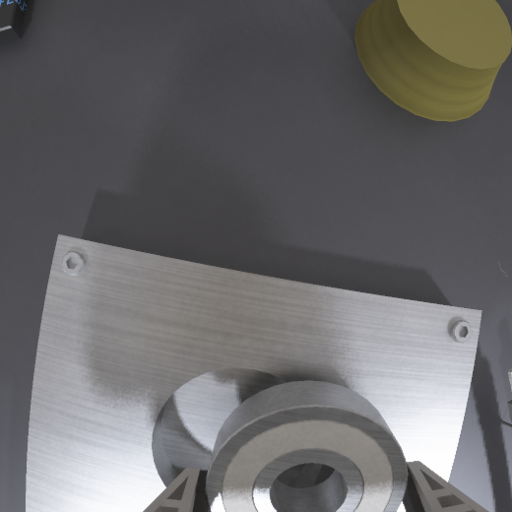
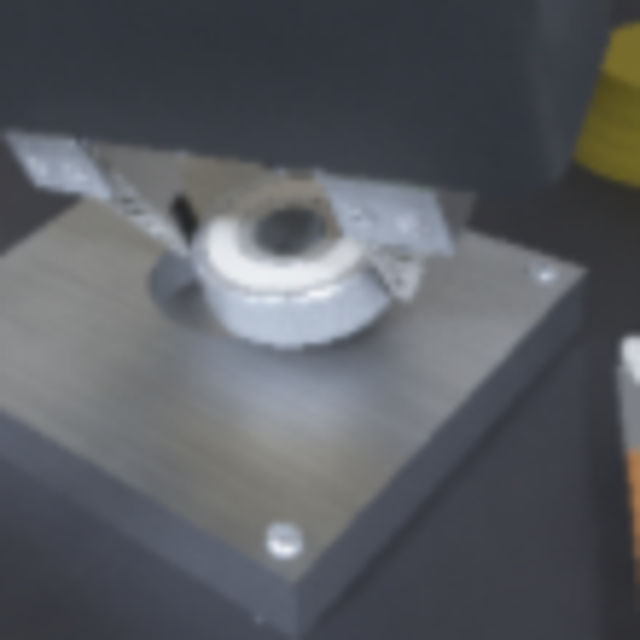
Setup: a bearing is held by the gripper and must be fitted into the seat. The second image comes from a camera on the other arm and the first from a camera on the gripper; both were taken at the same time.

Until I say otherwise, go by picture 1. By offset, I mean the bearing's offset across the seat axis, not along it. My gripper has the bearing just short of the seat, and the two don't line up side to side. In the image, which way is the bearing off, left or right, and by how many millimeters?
Right, 12.7 mm

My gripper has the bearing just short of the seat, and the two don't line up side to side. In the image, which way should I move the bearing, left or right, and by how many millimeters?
Left, 12.7 mm

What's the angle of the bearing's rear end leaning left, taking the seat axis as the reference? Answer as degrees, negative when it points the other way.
6

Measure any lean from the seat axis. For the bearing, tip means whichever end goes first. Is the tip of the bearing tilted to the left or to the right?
The tip is tilted to the right.

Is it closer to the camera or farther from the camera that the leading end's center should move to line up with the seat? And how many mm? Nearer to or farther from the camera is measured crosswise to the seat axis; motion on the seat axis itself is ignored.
closer, 3.3 mm

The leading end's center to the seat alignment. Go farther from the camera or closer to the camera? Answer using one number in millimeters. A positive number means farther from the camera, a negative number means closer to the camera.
-3.3

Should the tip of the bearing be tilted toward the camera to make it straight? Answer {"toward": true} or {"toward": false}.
{"toward": false}

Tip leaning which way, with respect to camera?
Toward the camera.

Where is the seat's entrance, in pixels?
(238, 451)

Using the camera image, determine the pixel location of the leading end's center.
(303, 461)

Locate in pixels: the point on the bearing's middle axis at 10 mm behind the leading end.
(307, 489)

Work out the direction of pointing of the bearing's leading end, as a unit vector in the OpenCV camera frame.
[0.00, 0.01, 1.00]

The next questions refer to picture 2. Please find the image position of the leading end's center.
(299, 275)

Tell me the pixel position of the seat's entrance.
(240, 279)

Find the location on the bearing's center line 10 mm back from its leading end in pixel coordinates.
(290, 237)

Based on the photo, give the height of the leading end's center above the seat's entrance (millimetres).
5.3 mm

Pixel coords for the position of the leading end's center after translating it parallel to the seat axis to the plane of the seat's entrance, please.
(300, 297)

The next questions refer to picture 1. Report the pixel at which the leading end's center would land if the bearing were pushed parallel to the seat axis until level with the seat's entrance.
(299, 452)

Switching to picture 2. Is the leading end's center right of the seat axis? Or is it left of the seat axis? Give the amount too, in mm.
right, 11.3 mm
